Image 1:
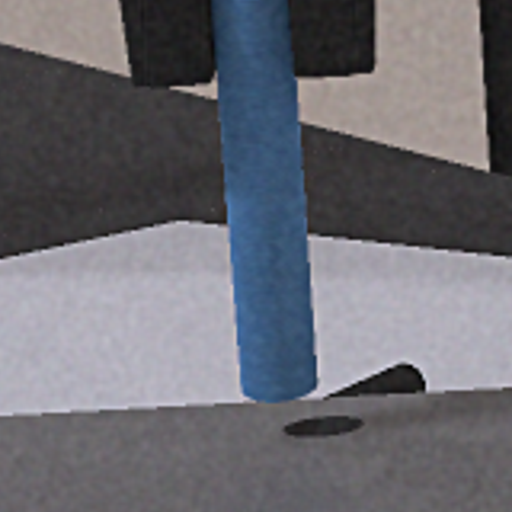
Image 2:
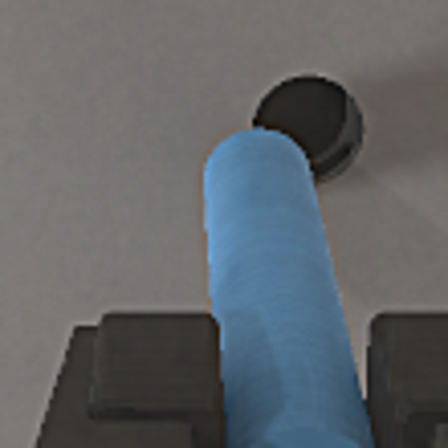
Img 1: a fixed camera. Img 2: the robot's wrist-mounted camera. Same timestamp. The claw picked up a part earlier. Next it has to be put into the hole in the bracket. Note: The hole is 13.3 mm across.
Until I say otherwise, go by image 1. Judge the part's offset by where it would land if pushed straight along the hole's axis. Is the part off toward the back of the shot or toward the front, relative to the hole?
Toward the front
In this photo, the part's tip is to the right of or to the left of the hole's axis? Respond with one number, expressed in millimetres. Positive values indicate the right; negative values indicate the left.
-7
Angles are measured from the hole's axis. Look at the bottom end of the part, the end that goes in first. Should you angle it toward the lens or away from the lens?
toward
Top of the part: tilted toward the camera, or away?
Toward
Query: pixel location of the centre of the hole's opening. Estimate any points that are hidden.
[323, 426]
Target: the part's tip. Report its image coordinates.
[279, 385]
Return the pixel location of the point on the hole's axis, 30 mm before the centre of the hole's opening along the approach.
[311, 245]
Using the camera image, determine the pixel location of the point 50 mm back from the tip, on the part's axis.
[257, 93]
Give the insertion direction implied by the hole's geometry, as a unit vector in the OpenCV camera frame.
[0.05, 0.99, 0.09]
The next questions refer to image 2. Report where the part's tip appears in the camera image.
[256, 178]
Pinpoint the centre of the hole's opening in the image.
[307, 131]
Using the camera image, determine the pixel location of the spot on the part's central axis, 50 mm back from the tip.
[287, 388]
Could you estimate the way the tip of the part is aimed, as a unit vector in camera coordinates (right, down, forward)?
[0.07, -0.40, 0.91]
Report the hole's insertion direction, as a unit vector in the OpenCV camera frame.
[0.09, -0.20, 0.98]
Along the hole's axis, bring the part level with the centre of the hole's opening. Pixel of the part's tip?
[253, 168]
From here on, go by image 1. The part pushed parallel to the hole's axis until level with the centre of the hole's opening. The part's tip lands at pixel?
[283, 436]
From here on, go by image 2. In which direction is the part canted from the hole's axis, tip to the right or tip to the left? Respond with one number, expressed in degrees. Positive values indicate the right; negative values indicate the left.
-1
